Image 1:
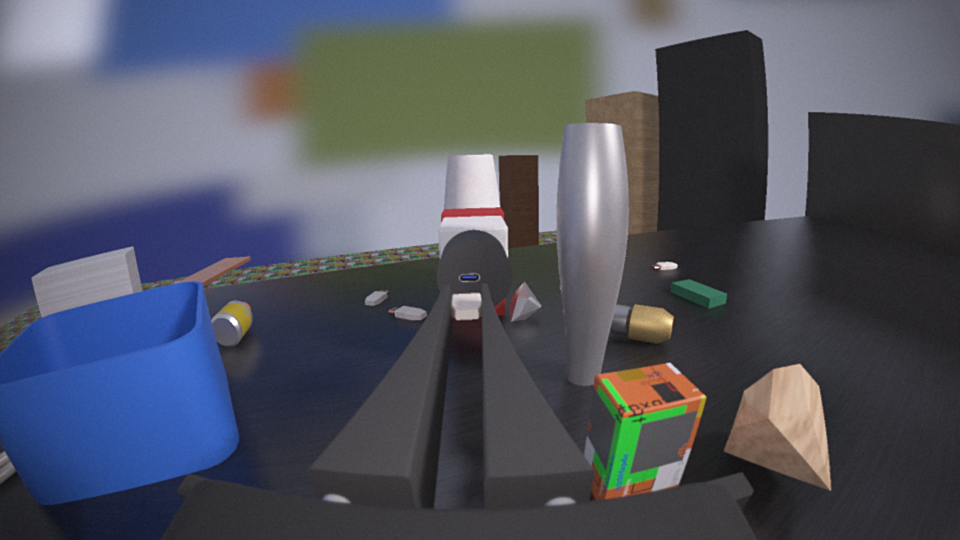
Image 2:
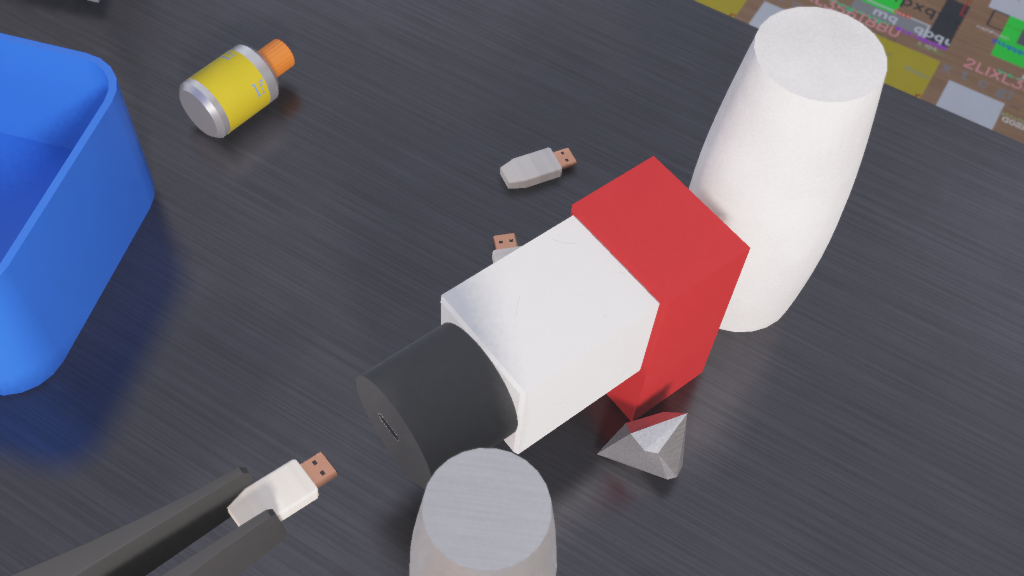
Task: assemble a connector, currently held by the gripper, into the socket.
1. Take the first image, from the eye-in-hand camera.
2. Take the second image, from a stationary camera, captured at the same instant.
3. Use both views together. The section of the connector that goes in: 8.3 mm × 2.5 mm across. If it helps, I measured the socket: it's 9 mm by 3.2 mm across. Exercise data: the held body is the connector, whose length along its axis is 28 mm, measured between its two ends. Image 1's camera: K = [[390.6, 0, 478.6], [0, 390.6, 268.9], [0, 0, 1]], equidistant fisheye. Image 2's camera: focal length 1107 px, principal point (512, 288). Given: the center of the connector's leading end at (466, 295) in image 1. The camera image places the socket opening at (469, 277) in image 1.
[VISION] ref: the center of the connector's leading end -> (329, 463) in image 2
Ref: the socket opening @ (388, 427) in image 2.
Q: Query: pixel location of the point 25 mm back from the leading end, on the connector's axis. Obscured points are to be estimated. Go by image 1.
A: (466, 312)
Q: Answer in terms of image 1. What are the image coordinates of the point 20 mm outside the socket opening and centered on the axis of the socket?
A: (469, 291)
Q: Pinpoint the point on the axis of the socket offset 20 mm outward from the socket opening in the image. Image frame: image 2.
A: (324, 468)
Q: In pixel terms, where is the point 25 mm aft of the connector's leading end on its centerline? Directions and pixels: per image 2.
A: (245, 515)
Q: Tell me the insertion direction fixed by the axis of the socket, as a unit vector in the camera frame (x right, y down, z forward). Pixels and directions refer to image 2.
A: [0.79, -0.49, 0.37]
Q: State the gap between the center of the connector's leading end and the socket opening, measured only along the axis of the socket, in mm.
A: 17.8 mm
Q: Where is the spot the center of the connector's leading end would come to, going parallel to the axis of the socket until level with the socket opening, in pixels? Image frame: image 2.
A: (385, 426)
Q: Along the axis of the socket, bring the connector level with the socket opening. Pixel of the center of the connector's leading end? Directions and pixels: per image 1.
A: (466, 282)
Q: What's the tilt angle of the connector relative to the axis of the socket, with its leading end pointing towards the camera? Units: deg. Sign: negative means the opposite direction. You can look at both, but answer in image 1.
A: -5
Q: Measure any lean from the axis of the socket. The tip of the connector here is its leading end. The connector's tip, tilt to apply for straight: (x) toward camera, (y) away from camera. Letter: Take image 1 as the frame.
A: x
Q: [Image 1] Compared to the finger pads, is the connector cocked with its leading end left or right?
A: Left
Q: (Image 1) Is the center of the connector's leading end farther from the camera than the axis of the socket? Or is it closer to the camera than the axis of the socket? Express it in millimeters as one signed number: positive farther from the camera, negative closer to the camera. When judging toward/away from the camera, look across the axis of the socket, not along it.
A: 2.5
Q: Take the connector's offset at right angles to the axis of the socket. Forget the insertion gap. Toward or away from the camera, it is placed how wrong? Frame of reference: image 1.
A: Too far away from the camera
